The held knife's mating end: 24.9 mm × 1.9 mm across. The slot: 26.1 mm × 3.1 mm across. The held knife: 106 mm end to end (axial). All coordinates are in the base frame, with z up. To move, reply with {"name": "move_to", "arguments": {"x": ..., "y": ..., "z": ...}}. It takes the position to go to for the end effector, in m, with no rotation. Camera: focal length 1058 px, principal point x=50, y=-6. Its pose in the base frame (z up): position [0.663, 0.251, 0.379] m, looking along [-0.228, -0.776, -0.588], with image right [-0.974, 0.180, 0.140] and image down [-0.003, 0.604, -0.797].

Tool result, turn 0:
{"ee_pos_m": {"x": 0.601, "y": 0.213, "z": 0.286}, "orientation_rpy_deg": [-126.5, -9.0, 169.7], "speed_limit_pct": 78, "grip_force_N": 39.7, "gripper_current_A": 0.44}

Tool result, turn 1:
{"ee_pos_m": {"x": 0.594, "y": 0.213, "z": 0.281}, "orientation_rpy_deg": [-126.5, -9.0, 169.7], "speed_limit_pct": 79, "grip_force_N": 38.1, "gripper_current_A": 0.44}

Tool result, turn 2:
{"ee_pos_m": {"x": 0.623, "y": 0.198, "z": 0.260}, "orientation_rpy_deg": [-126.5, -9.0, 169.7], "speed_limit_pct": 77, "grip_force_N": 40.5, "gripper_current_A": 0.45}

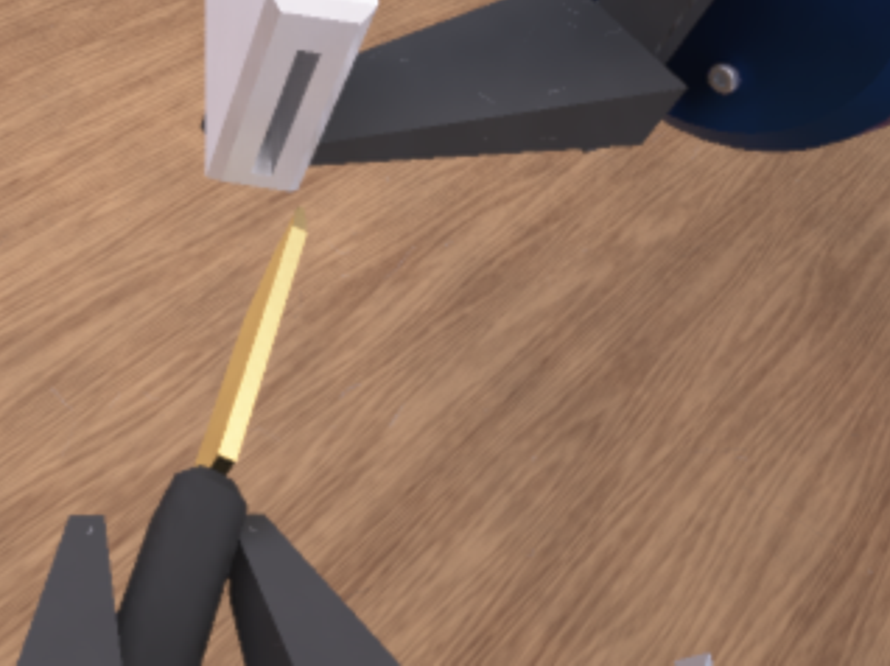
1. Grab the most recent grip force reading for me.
40.5 N
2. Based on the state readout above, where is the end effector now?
{"x": 0.623, "y": 0.198, "z": 0.260}
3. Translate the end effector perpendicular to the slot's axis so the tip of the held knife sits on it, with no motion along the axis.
{"name": "move_to", "arguments": {"x": 0.627, "y": 0.198, "z": 0.272}}
